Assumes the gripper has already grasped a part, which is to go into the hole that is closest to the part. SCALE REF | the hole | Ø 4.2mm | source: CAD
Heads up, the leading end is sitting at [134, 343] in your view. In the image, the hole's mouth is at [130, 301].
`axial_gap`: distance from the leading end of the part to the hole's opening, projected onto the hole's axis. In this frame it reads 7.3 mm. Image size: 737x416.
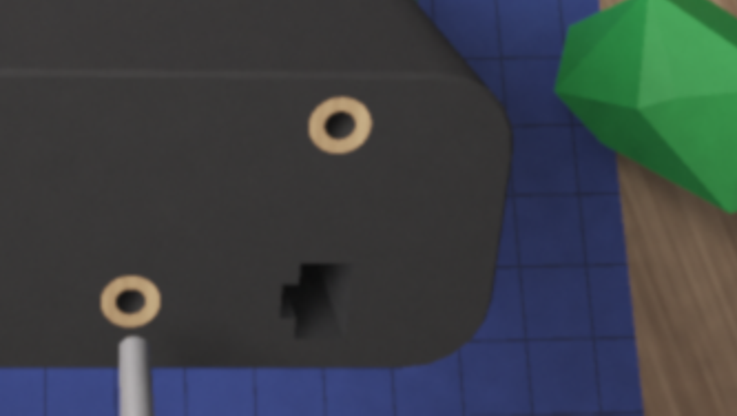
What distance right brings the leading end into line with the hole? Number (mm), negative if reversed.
0.0
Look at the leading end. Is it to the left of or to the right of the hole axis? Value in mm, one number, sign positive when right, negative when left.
0.0
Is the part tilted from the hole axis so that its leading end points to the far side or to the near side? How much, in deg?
Near side, 14.4 degrees
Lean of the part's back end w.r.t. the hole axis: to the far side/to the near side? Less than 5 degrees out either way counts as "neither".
Far side
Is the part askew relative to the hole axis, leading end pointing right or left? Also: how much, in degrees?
Right, 2.6 degrees
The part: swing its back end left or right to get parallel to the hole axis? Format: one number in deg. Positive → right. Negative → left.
2.6
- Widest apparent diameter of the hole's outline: 31 px
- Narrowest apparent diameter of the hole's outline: 27 px
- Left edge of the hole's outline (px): [114, 302]
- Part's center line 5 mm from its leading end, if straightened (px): [137, 374]
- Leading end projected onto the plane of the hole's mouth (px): [130, 301]
